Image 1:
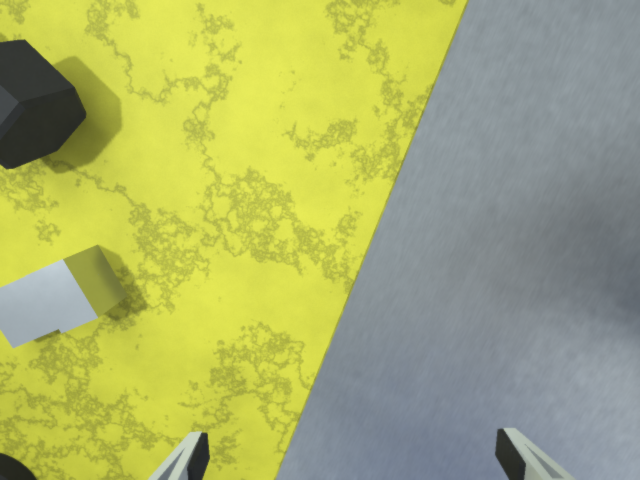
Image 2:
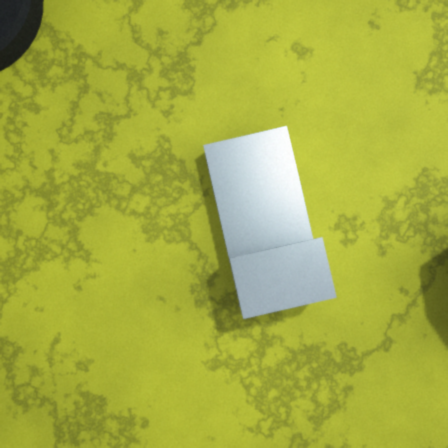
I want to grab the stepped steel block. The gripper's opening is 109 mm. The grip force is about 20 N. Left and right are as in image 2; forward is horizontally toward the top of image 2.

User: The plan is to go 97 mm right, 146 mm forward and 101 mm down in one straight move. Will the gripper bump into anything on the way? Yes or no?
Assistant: No
